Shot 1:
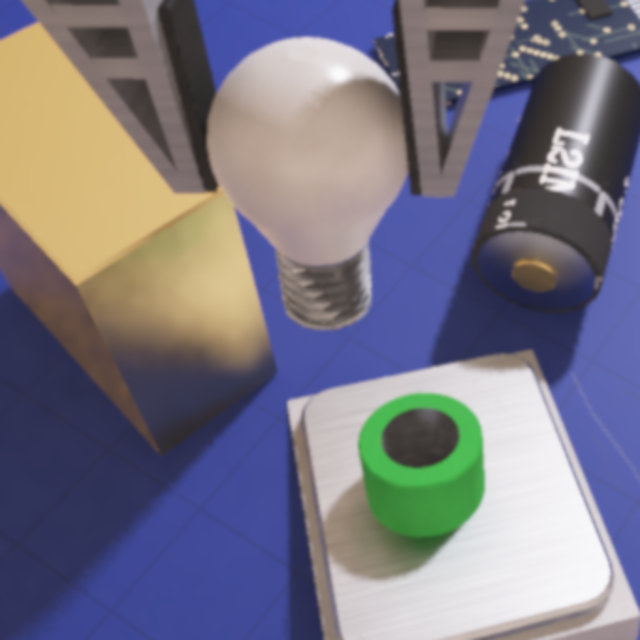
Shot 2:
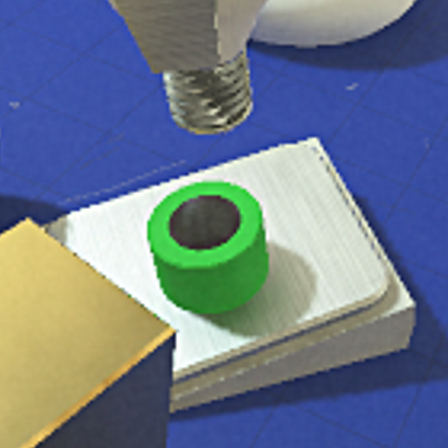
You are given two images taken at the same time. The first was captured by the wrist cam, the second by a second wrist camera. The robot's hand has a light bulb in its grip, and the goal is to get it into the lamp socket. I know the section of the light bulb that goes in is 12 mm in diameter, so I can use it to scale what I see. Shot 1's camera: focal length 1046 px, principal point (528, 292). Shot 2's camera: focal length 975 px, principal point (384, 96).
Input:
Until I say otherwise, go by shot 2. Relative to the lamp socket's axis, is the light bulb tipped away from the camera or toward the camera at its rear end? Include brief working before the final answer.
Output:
If it were straight, the light bulb would be seen about 48° from end-on
It's seen about 51° from end-on
Its rear end leans 51 - 48 = 3° away from the camera, so its leading end points toward the camera
=> Away

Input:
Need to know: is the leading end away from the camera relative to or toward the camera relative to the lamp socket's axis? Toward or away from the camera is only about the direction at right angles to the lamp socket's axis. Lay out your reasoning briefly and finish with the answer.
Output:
Shot 2: leading end at (212, 110), lamp socket at (204, 221)
Shot 1: leading end at (328, 302), lamp socket at (420, 437)
Let g be the gap along the axis, d the offset away from shot 2's camera, and s the offset to the right in shot 2
s ≈ 4.3 mm
In shot 2 it looks 15.5 mm out along the axis: 0.66 g + 0.75 d - 0.01 s = 15.5
In shot 1 it looks -10.2 mm across the axis (right is positive): 1.0 d - 0.06 s = -10.2
Solving: g = 34.8 mm, d = -9.9 mm
=> Toward

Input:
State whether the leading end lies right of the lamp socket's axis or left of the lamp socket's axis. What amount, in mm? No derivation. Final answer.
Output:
Right, 4.3 mm

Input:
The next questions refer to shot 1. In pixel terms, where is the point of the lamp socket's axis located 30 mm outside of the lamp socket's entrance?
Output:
(404, 300)

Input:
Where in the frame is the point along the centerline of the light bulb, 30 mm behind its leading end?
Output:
(308, 114)

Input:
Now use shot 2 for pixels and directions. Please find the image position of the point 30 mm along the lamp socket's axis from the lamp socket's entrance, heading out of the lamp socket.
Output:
(179, 94)

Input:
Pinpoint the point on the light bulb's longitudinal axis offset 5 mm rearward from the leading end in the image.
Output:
(208, 82)

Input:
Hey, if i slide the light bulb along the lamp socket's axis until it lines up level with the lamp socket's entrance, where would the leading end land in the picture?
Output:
(237, 260)

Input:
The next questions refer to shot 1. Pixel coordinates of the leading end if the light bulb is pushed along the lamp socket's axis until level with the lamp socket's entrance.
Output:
(357, 463)
